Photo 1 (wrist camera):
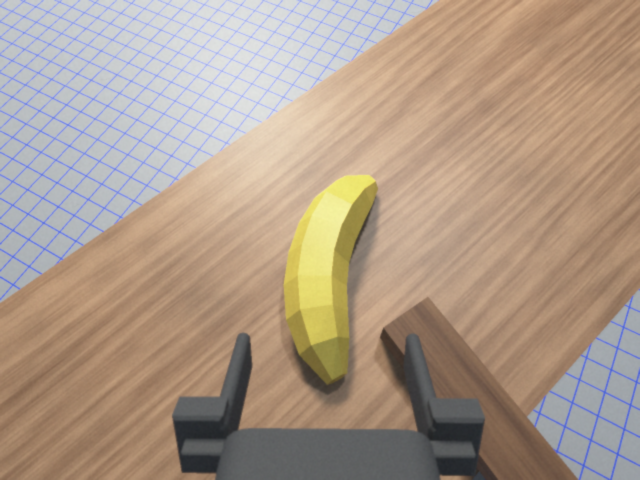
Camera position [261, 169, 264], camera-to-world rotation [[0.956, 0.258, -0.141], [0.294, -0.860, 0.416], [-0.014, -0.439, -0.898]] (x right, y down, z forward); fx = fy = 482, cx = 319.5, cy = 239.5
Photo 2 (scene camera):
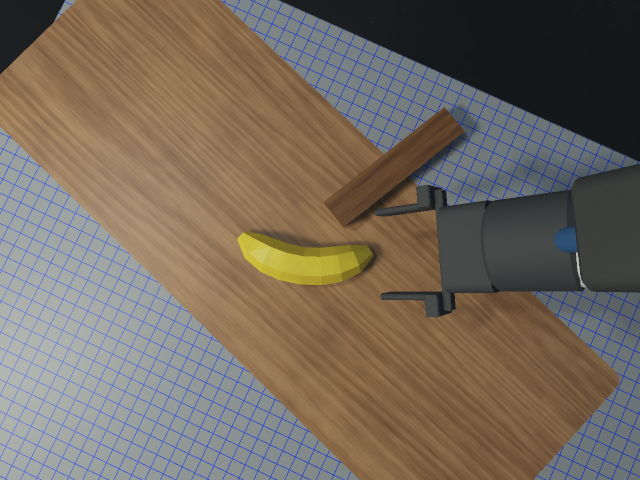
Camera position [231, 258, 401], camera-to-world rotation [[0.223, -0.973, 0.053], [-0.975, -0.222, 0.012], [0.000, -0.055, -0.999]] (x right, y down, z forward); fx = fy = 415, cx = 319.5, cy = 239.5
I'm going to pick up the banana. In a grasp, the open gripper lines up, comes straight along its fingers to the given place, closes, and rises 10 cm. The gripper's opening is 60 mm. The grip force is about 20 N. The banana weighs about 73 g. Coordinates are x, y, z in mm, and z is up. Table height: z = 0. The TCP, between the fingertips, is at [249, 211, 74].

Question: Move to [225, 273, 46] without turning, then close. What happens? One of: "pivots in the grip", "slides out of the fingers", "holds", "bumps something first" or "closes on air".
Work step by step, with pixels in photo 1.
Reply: Open fingertips: [259, 232] and [377, 232]
Their height above the table: 46 mm
Way in: clear.
Between the pads: nothing. They close 12 mm to the side of it.
Answer: closes on air
